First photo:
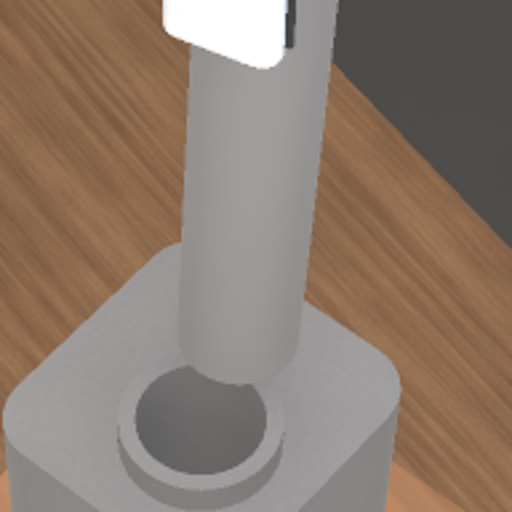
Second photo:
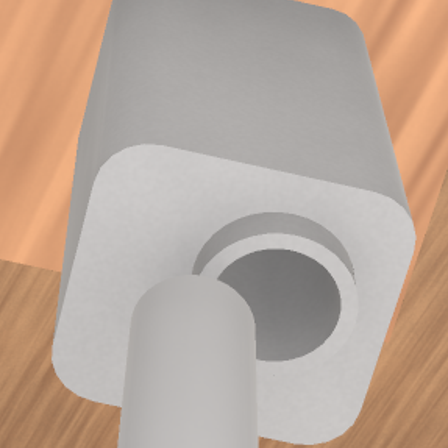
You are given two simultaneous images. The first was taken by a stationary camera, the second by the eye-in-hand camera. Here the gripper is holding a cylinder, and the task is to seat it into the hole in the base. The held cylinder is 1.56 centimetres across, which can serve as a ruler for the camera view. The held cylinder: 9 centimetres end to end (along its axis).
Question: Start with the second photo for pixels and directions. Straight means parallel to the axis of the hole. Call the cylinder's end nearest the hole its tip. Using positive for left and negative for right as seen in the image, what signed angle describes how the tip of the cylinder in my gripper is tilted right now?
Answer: -2°

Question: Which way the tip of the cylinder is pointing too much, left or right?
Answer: It points too much to the right.

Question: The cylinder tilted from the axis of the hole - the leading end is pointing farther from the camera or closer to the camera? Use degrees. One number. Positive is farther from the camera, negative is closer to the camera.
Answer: 1
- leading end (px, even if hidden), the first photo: [237, 343]
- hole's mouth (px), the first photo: [200, 419]
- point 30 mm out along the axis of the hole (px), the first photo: [203, 279]
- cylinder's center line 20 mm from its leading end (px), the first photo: [245, 247]
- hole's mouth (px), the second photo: [274, 305]
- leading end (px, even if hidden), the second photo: [193, 320]
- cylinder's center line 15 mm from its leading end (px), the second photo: [190, 393]
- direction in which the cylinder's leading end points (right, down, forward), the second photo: [0.06, -0.31, 0.95]
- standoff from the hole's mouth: 3.2 mm
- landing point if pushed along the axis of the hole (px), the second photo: [192, 305]
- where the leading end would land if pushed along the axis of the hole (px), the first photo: [236, 358]
